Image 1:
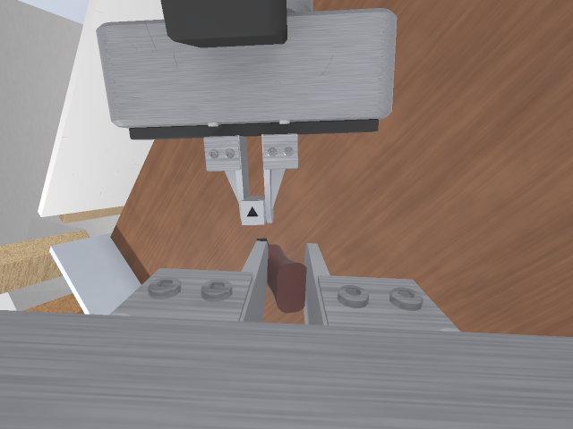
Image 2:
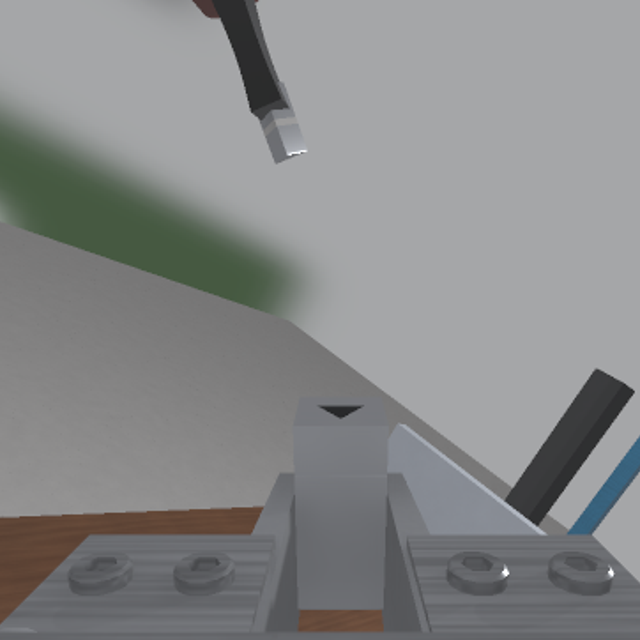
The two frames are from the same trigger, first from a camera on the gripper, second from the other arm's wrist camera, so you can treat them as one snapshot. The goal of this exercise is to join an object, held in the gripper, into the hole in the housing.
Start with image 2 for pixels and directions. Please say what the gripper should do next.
Tilt the object's rear end 20° right, pivoting on its tip. Twist it 3° counterclockwise, as seen from its rear end. Move the object 6 mm right and 10 mm toward the camera. Then guide it straight in.
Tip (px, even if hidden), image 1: [258, 250]
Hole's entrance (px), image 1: [252, 213]
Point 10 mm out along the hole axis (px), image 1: [249, 216]
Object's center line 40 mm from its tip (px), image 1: [292, 288]
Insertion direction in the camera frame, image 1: [0.04, -0.15, 0.99]
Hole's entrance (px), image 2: [340, 410]
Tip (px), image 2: [290, 156]
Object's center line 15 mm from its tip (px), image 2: [242, 25]
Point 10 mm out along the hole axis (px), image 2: [340, 330]
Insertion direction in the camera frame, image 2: [0.00, 0.95, 0.32]
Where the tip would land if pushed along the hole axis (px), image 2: [296, 388]
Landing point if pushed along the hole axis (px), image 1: [266, 233]
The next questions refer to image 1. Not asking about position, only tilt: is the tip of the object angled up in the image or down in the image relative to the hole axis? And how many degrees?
Down, 2°
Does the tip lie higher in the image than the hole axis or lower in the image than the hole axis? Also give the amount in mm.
Lower, 10 mm
